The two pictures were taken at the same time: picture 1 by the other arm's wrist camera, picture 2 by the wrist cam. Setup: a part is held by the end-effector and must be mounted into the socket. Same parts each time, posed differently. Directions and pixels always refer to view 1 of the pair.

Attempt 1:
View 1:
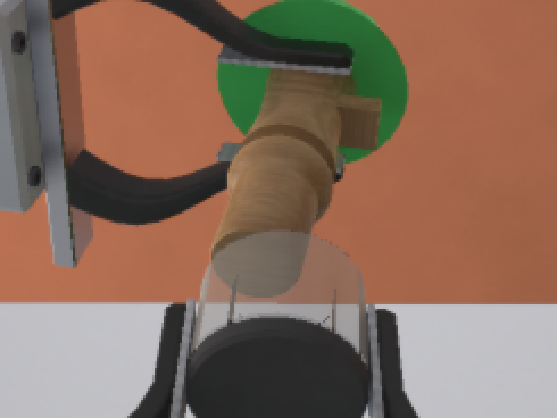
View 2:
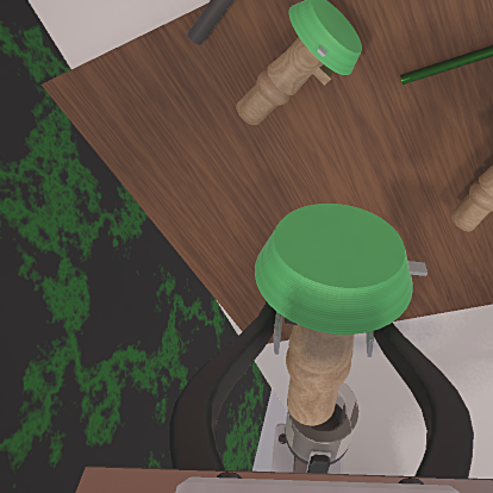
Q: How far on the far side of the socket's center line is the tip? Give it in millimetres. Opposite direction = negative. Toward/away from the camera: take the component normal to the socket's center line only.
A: 6.4
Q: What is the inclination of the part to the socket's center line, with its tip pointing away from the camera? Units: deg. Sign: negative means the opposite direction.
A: 1
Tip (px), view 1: (254, 265)
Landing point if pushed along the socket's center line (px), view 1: (248, 316)
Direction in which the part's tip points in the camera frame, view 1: [-0.17, 0.60, -0.78]

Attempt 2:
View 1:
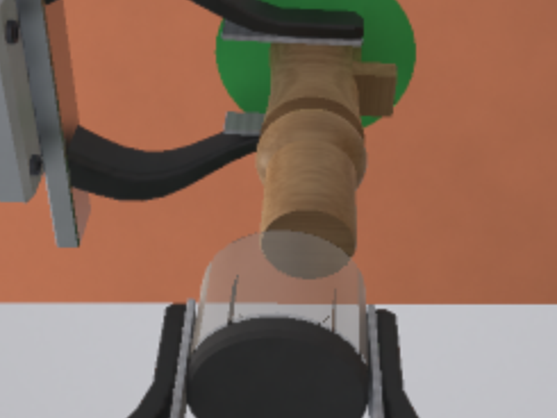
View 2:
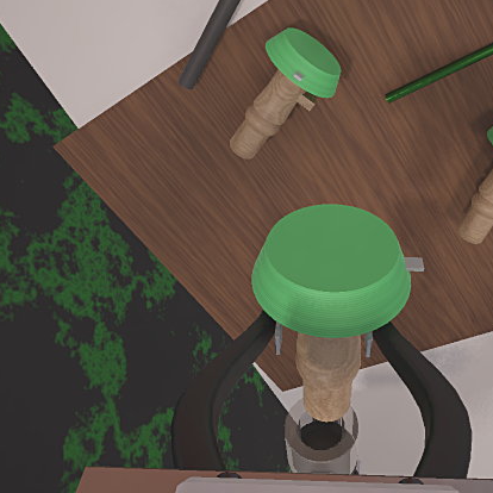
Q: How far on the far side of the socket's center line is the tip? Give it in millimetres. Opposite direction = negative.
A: -2.2
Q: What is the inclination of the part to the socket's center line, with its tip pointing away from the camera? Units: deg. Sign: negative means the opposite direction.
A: 2
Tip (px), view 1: (308, 245)
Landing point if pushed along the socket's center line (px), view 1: (306, 284)
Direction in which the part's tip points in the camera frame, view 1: [-0.03, 0.63, -0.77]

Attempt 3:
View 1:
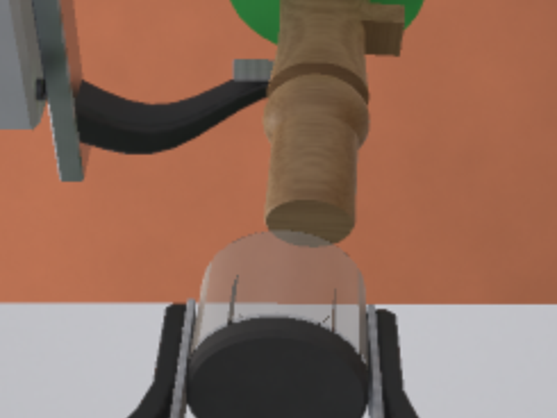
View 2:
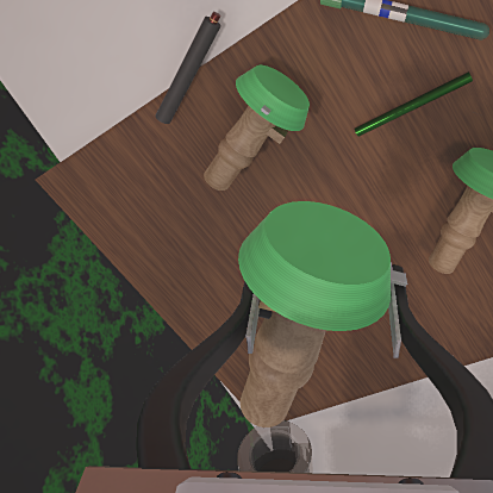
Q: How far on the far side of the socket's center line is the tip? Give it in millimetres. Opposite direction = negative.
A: 2.6
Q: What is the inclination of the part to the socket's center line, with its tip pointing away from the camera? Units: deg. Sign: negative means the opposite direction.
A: 19
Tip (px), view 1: (309, 224)
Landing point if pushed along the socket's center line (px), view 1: (306, 304)
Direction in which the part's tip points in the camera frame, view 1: [-0.06, 0.82, -0.56]

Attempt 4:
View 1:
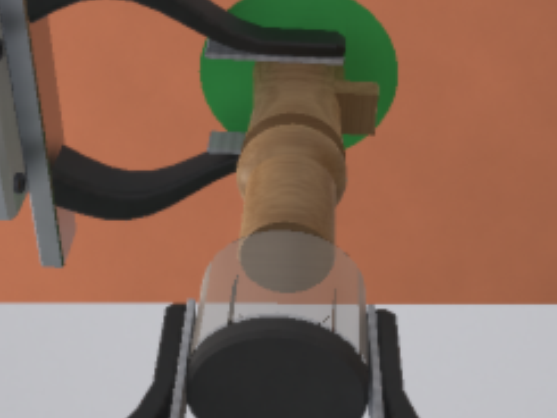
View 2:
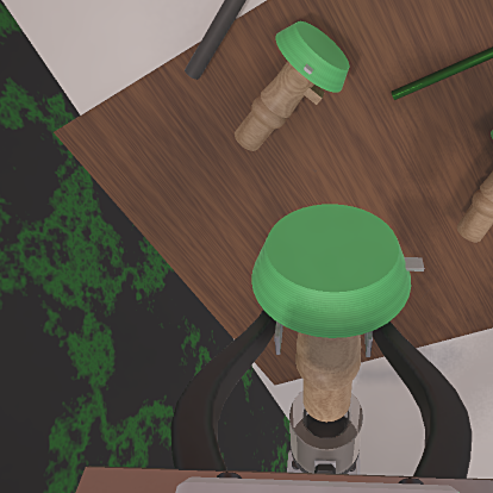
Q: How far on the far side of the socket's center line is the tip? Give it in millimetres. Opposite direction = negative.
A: 0.0
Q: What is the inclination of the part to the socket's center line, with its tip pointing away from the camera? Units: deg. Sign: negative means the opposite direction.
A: 0
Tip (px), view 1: (286, 258)
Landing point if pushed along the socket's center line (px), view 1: (283, 292)
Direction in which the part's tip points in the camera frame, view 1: [-0.03, 0.60, -0.80]
